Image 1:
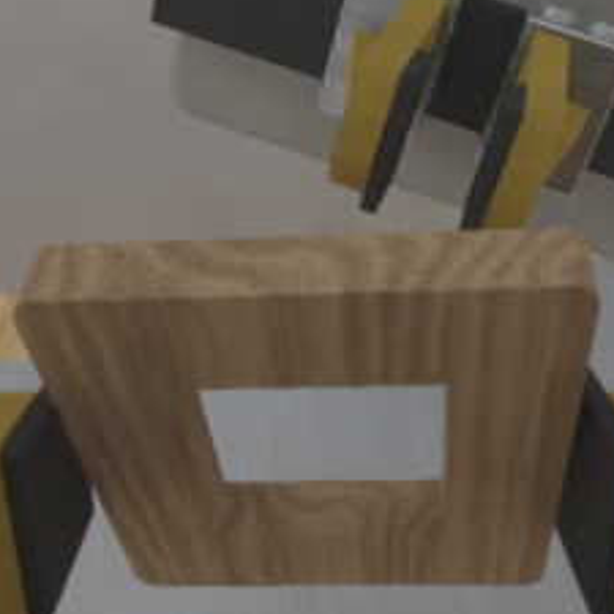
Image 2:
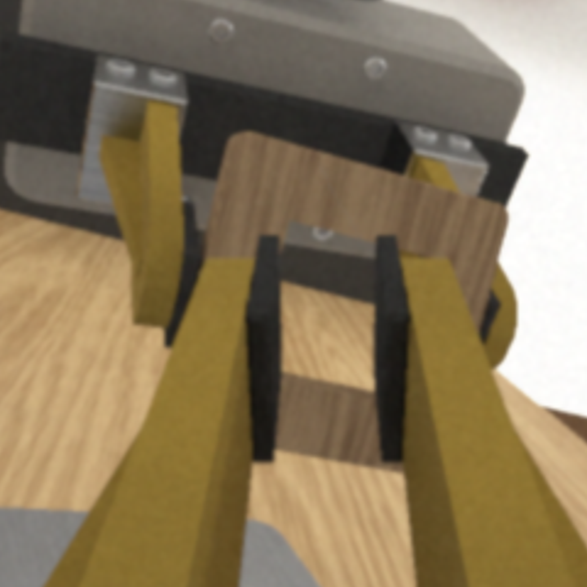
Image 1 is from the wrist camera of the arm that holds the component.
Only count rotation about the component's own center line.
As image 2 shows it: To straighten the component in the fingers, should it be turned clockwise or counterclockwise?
counterclockwise
